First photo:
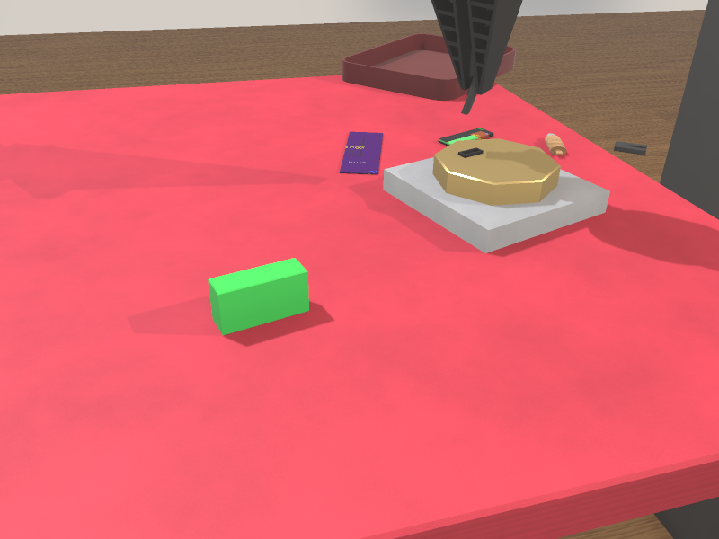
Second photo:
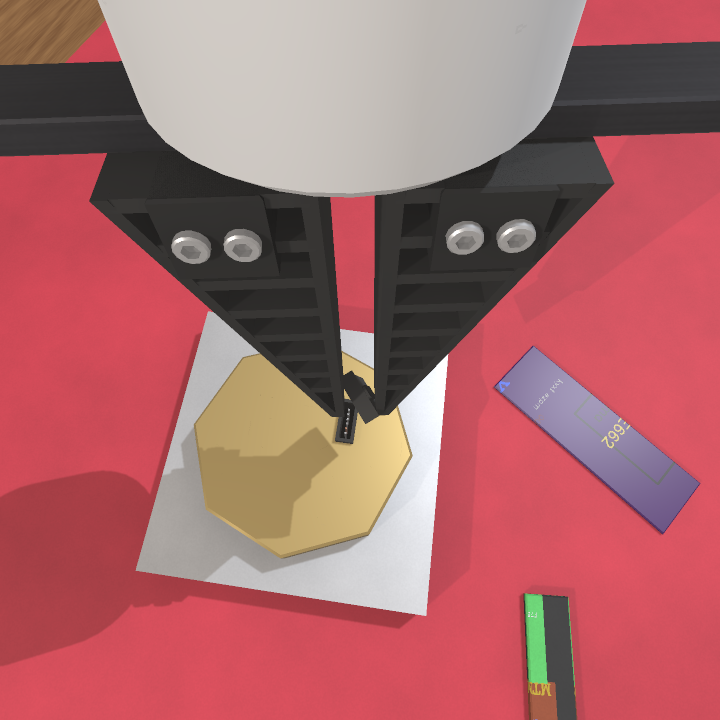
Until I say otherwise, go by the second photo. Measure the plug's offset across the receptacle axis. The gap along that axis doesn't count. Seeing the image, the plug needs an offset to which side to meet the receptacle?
The left
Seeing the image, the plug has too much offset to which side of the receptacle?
The right
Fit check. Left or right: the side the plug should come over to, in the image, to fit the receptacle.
Left
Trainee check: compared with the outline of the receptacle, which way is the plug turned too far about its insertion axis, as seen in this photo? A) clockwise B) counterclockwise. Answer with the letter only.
B
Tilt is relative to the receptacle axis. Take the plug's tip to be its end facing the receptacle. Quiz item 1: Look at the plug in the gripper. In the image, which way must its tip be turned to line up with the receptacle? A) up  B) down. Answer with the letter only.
B
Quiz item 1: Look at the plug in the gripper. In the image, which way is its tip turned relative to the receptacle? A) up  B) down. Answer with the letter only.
A
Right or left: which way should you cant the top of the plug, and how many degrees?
Right, 8 degrees
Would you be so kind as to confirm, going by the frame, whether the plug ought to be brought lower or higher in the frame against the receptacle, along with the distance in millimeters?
Lower, 1.2 mm
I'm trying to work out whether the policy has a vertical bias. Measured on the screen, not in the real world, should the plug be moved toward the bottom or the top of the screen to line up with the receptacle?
Bottom
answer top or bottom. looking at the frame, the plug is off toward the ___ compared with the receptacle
top
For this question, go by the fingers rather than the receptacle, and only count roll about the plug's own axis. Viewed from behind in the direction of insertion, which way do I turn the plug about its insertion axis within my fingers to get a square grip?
Clockwise
